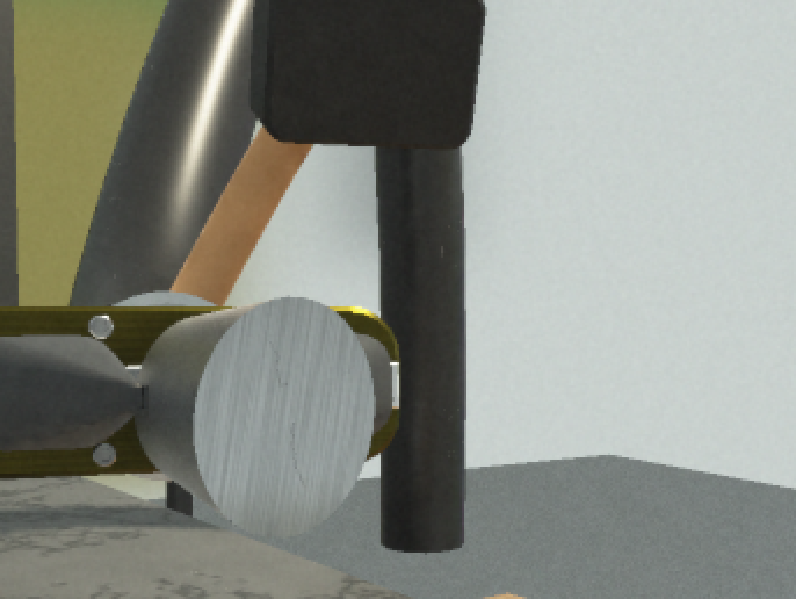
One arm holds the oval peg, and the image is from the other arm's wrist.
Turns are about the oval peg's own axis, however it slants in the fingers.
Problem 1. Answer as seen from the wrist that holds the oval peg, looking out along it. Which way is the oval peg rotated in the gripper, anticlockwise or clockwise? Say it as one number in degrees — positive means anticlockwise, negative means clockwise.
10
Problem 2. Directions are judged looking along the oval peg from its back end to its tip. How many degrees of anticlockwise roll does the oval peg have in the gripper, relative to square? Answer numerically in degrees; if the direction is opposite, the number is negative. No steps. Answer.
10
